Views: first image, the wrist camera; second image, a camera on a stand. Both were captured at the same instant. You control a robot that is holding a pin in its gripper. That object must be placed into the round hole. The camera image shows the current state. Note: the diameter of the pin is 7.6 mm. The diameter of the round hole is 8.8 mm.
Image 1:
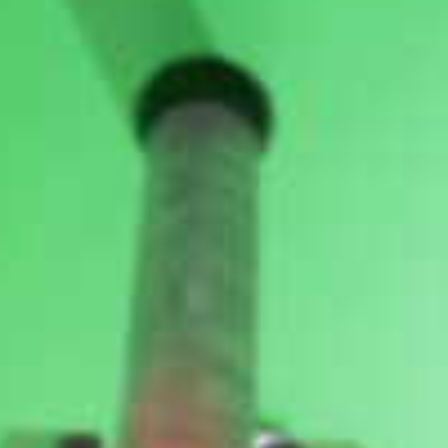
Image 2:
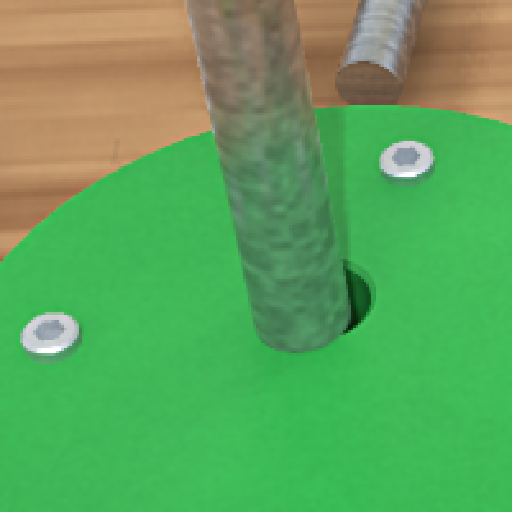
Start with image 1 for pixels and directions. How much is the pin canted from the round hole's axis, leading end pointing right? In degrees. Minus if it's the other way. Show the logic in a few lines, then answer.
Leading end at [203, 153]
30 mm back along its center line: [187, 417]
If it were straight, that would be at [195, 417]
The difference has a component of 7.5 px left
At about 18.58 px/mm, that's 7.5 / 18.58 = 0.4 mm
Its rear end leans asin(0.4 / 30) = 1° that way, so its leading end points right
Answer: 1
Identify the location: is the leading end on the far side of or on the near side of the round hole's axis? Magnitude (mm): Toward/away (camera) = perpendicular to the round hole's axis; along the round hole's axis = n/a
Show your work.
Image 1: leading end at [203, 153], round hole at [203, 119]
Image 2: leading end at [302, 318], round hole at [314, 299]
Let g be the gap along the axis, d the offset away from image 1's camera, and s the offset to the right in image 1
s ≈ 0.1 mm
In image 1 it looks 2.2 mm out along the axis: 0.46 g + 0.89 d = 2.2
In image 2 it looks -1.3 mm out along the axis: 0.72 g - 0.6 d - 0.35 s = -1.3
Solving: g = 0.2 mm, d = 2.4 mm
Answer: 2.4 mm to the far side
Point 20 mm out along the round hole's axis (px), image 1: [198, 279]
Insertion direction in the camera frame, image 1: [0.02, -0.44, 0.90]
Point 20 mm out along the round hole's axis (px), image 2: [281, 109]
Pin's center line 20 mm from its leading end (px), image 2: [265, 127]
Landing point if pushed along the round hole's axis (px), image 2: [303, 320]
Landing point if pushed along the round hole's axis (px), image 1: [203, 151]
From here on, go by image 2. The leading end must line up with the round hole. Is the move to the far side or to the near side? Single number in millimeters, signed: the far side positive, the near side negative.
2.1
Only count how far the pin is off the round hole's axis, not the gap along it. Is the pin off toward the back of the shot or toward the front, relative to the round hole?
Toward the front
